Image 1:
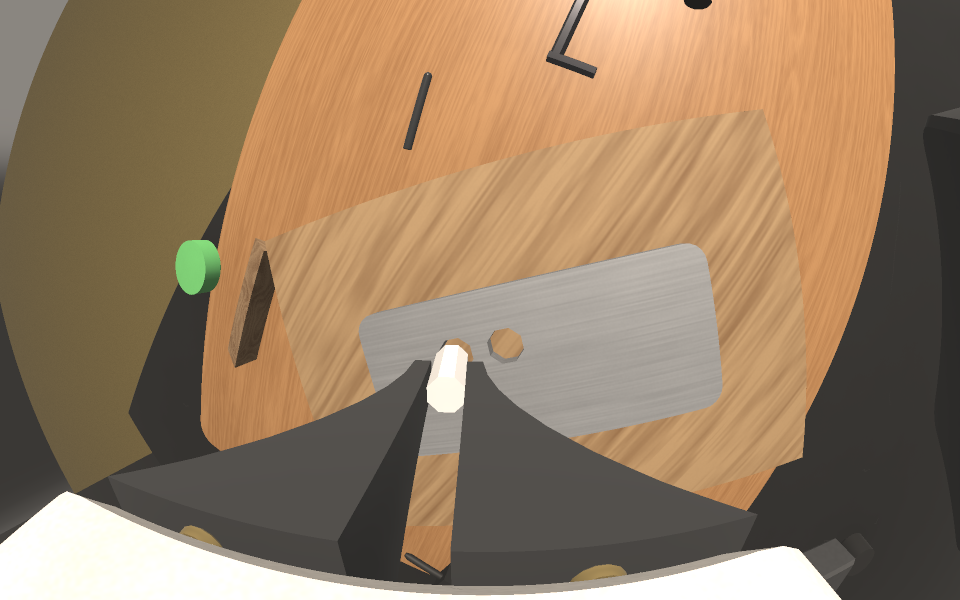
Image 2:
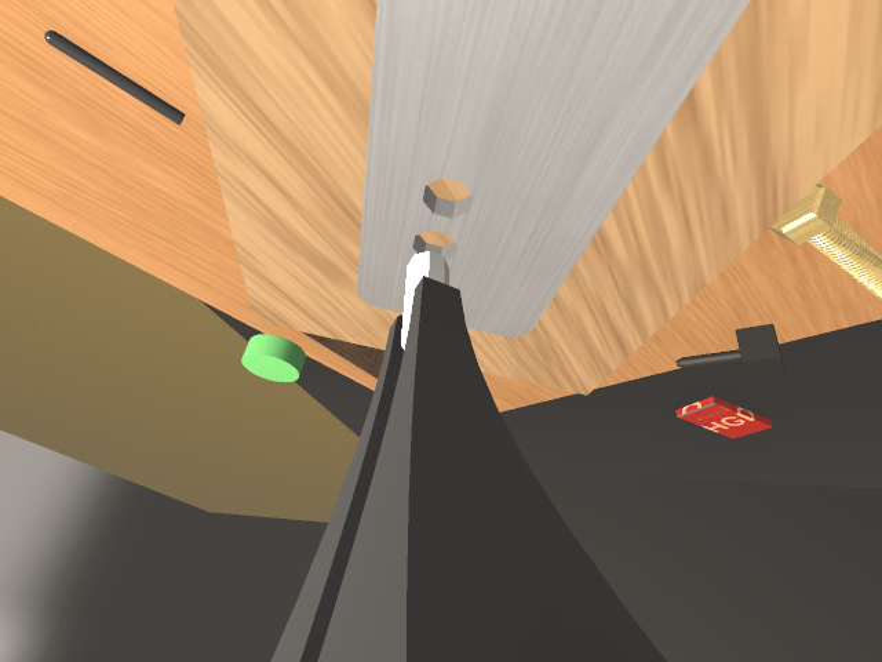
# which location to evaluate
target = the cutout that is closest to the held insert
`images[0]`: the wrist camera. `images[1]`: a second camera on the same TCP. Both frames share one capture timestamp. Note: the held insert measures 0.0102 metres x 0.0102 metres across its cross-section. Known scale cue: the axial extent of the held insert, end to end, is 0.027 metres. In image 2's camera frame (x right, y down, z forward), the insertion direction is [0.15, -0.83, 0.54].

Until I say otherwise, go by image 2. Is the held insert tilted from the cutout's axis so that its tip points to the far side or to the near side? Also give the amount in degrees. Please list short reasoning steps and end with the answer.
If it were straight, the held insert would be seen about 51° from end-on
It's seen about 40° from end-on
Its back end leans 51 - 40 = 11° to the near side, so its tip points to the far side
=> Far side, 11°
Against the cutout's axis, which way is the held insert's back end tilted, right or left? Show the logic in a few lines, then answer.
Tip at (428, 267)
10 mm back along its center line: (427, 293)
If it were straight, that would be at (421, 297)
The difference has a component of 4.4 px right
At about 4.0 px/mm, that's 4.4 / 4.0 = 1.1 mm
Its back end leans asin(1.1 / 10) = 6° that way, so its tip points left
=> Right
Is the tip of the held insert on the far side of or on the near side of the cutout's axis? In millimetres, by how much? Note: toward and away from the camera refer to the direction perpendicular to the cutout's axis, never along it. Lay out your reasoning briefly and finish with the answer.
Image 2: tip at (428, 267), cutout at (434, 247)
Image 1: tip at (452, 360), cutout at (455, 355)
Let g be the gap along the axis, d the offset away from image 2's camera, and s the offset to the right in image 2
s ≈ -0.6 mm
In image 2 it looks 5.5 mm out along the axis: 0.74 g + 0.67 d = 5.5
In image 1 it looks 0.2 mm across the axis (right is positive): -0.52 d + 0.85 s = 0.2
Solving: g = 8.7 mm, d = -1.4 mm
=> Near side, 1.4 mm
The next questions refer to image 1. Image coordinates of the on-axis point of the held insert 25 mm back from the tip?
(446, 391)
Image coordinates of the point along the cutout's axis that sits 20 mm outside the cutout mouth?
(438, 373)
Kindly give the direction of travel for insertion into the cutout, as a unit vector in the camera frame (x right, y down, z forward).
[0.20, -0.14, 0.97]
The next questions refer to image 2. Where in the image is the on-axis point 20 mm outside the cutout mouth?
(422, 305)
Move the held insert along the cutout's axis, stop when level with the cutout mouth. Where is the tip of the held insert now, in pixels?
(433, 243)
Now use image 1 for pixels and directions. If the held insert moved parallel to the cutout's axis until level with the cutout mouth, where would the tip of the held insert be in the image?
(458, 353)
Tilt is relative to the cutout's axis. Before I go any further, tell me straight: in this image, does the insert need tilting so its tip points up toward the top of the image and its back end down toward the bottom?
No
